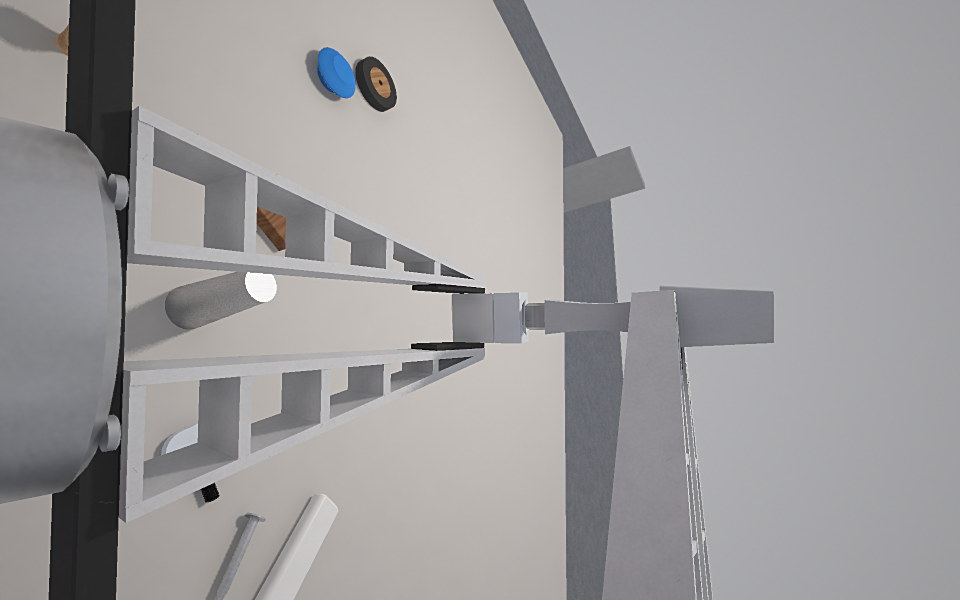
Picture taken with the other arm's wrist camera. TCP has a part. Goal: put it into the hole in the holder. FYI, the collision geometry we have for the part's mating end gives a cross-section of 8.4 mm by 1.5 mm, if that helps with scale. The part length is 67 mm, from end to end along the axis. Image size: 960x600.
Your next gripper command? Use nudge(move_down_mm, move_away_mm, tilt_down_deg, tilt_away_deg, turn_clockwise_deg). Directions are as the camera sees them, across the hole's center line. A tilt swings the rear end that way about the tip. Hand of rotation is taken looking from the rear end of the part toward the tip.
nudge(0.3, 0.1, 0, 0, 0)
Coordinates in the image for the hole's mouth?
[524, 317]
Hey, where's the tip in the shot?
[525, 316]
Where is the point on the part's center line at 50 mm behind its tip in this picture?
[701, 316]
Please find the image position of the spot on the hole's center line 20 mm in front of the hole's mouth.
[587, 317]
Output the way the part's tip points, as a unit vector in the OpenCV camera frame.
[-0.90, 0.01, 0.44]
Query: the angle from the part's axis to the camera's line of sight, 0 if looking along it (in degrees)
69°
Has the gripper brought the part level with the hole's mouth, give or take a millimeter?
yes
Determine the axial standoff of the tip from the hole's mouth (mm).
0.6 mm
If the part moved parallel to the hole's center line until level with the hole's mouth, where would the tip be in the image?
[523, 316]
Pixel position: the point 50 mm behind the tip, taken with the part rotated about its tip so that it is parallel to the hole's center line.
[701, 316]
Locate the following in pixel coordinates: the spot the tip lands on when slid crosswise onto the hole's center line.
[525, 317]
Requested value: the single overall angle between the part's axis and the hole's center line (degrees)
0°
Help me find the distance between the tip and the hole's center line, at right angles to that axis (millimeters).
0.3 mm
